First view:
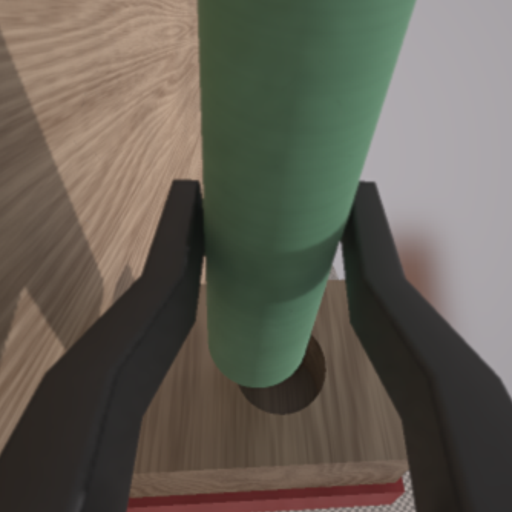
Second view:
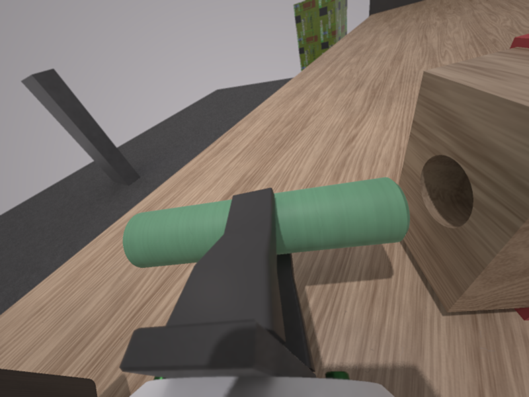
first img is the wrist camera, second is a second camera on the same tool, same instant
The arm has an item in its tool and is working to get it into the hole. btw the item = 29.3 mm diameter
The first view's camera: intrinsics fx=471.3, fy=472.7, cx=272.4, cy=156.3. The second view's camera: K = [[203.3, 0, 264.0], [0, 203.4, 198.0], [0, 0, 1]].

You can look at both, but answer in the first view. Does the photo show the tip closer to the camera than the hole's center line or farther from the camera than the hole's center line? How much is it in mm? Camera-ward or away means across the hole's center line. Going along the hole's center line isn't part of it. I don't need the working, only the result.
0.6 mm farther

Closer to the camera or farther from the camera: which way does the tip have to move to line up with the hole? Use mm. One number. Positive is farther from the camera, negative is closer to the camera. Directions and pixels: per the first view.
-0.6

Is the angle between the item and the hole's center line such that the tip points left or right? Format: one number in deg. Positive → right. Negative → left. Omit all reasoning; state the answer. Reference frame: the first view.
-3

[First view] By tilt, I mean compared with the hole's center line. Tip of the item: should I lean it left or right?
Right.
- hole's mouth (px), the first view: (280, 364)
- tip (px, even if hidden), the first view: (256, 338)
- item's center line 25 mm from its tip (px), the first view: (262, 297)
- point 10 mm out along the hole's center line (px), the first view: (281, 351)
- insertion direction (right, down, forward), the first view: [-0.04, 0.71, 0.71]
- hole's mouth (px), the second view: (442, 191)
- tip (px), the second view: (393, 208)
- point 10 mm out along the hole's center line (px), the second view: (414, 195)
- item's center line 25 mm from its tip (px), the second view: (336, 215)
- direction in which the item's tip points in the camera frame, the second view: [0.98, -0.14, -0.15]
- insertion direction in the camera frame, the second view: [0.97, -0.17, -0.18]
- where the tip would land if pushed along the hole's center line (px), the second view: (434, 202)
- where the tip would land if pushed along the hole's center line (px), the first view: (256, 360)

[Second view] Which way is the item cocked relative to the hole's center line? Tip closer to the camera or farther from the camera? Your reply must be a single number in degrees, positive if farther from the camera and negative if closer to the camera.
+2

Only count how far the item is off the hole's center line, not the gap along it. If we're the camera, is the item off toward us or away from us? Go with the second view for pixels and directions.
away from us
